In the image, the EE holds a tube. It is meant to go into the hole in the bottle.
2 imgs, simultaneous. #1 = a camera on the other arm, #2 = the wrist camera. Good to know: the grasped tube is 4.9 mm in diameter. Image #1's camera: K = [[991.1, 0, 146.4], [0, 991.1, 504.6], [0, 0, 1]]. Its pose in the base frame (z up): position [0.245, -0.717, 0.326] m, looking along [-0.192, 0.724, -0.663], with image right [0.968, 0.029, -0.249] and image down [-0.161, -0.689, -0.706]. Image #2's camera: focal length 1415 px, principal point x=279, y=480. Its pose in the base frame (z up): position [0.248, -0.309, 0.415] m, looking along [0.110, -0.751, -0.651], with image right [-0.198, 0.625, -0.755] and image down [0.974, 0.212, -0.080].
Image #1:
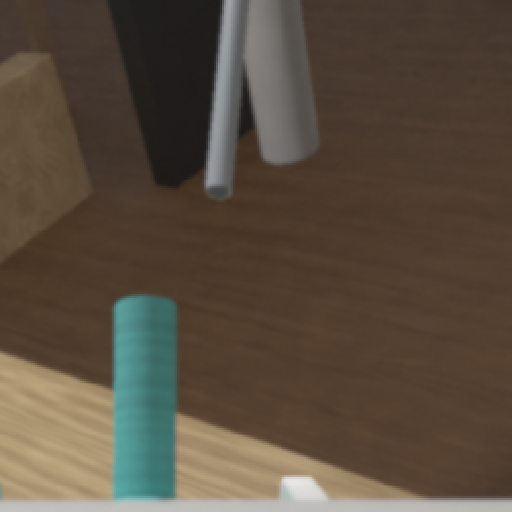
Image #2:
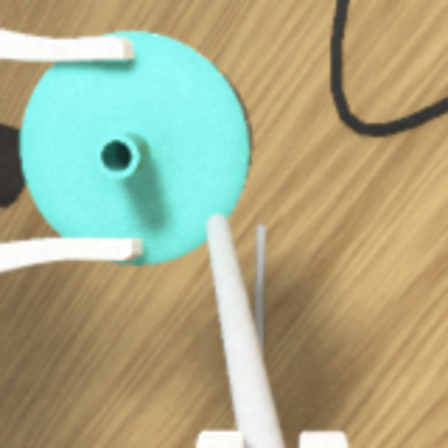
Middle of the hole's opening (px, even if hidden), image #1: x=145, y=306
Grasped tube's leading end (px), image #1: x=218, y=192
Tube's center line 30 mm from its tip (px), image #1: x=232, y=49
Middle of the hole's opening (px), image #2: x=116, y=156
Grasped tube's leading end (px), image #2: x=217, y=226
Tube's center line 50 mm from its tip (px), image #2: x=228, y=278
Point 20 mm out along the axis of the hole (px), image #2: x=106, y=159
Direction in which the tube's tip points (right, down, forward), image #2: [-0.08, -0.34, 0.94]
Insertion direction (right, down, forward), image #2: [0.00, -0.25, 0.97]
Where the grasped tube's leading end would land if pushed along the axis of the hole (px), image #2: x=223, y=215
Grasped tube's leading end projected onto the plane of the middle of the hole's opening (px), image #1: x=218, y=350
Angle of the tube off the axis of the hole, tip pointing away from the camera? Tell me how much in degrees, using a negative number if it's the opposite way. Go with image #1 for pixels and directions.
-4
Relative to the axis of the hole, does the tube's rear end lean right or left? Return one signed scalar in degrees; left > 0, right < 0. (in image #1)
-5
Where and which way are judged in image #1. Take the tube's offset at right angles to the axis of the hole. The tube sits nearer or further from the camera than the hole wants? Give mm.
Further, 23.7 mm.
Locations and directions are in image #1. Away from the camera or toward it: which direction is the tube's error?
Away from the camera.
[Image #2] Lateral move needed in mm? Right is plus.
-23.4 mm
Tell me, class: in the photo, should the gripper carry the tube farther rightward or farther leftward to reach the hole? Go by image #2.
It should carry it farther leftward.
